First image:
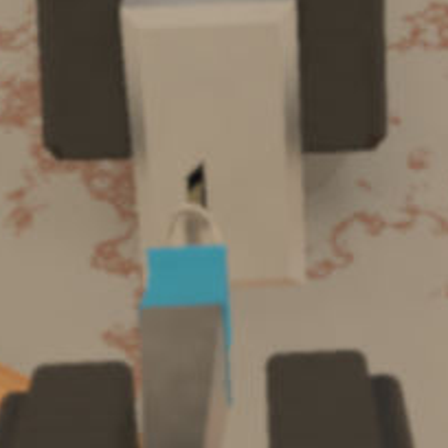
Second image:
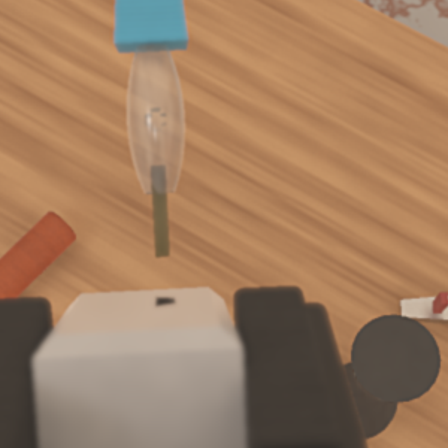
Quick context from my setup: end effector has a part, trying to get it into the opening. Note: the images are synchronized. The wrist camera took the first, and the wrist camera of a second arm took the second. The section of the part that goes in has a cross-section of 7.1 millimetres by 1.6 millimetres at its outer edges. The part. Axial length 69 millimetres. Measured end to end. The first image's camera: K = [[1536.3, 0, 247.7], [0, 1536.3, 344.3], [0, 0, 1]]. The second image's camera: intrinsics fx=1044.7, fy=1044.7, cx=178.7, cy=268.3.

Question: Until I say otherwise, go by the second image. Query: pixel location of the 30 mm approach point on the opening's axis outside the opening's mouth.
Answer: [151, 29]
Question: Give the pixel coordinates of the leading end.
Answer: [162, 254]
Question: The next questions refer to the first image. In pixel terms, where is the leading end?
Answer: [195, 212]
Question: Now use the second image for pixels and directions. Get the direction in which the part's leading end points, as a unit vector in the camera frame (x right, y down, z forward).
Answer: [0.05, 0.99, 0.10]
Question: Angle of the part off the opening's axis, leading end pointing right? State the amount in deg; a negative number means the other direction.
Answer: 0.0
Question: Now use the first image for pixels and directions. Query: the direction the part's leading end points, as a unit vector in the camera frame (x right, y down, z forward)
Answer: [-0.01, -0.43, 0.90]
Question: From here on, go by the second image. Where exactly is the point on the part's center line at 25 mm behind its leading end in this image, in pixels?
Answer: [150, 26]
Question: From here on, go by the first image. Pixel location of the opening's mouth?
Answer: [196, 196]
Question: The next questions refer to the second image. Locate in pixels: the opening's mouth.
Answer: [165, 301]
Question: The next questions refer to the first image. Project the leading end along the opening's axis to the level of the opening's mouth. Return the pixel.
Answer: [196, 196]
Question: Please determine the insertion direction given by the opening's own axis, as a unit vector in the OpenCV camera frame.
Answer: [-0.01, -0.43, 0.90]
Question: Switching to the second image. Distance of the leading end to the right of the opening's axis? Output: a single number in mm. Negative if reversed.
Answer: 0
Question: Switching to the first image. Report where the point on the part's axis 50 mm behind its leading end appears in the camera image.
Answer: [180, 428]
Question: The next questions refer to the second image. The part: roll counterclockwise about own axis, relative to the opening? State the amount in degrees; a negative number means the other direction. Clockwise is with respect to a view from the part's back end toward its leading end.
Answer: 0.0
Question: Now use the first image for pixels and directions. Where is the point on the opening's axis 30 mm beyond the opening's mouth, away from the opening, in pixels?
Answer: [189, 303]
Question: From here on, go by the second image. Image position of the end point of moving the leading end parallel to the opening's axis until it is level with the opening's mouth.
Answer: [165, 301]
